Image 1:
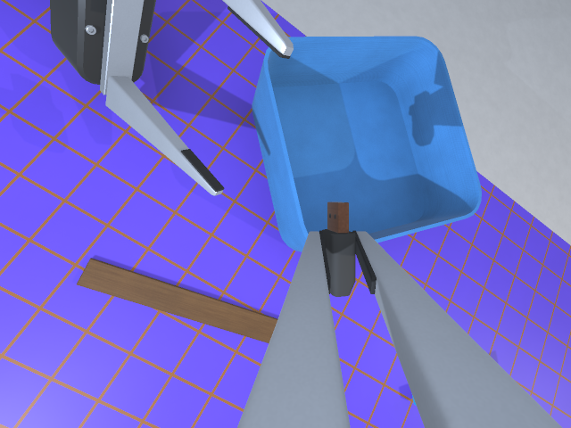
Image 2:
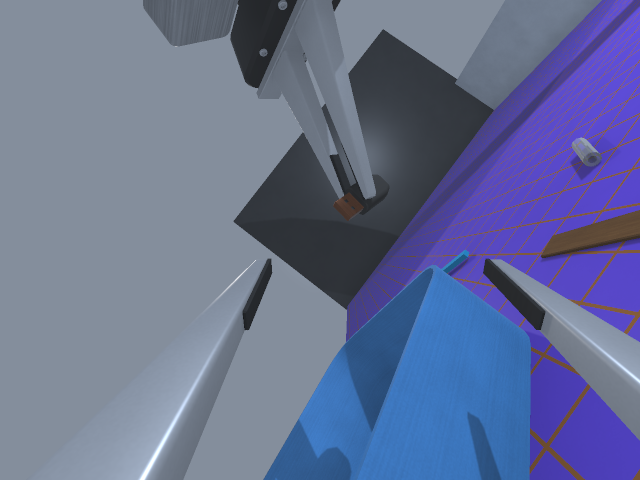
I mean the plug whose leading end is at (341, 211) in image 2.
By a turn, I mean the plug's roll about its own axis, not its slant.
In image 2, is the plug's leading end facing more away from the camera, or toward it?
toward
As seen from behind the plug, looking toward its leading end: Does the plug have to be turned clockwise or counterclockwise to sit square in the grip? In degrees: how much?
16° counterclockwise
